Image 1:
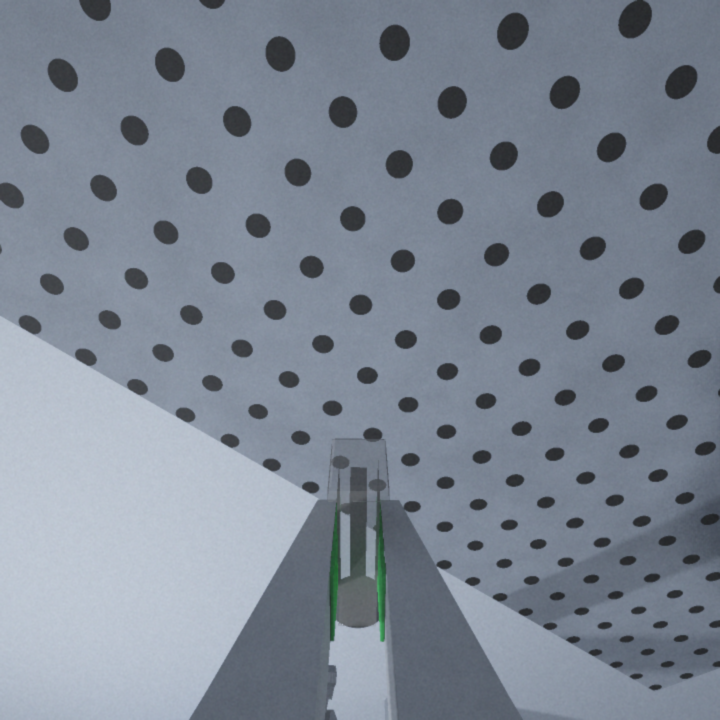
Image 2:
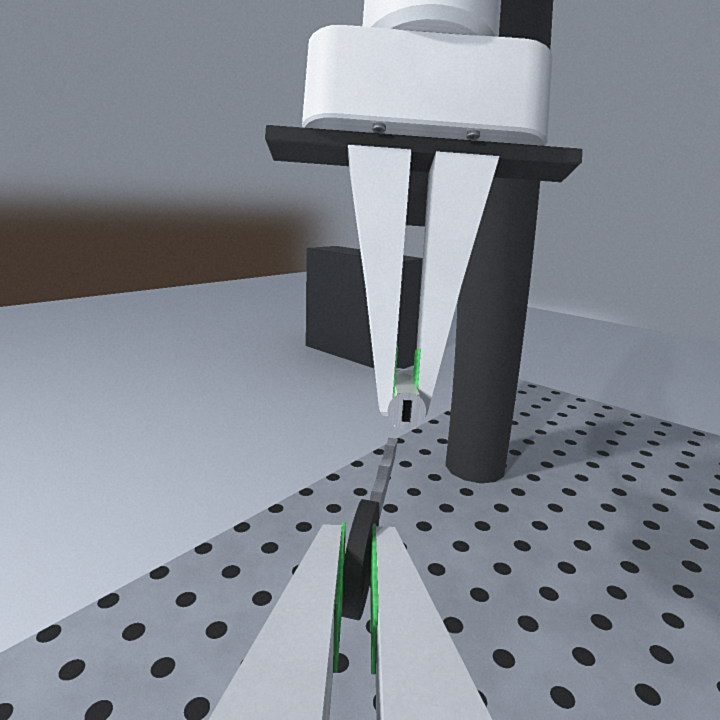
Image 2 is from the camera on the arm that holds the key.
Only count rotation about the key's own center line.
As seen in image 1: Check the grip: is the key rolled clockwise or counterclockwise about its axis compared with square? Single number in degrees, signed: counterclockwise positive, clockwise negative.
0.6
